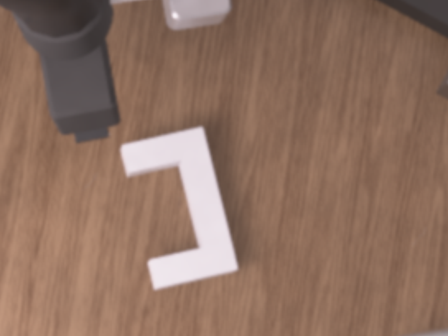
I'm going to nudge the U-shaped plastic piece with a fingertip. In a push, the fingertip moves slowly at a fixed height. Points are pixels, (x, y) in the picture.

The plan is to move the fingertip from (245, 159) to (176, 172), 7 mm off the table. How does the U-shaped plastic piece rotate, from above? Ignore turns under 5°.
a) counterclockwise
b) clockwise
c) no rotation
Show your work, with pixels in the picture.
In the picture, it goes mostly left.
The center of mass is at (187, 206).
The push's line passes above the center of mass.
Pushing left, above the center of mass, turns it counterclockwise.
Answer: a
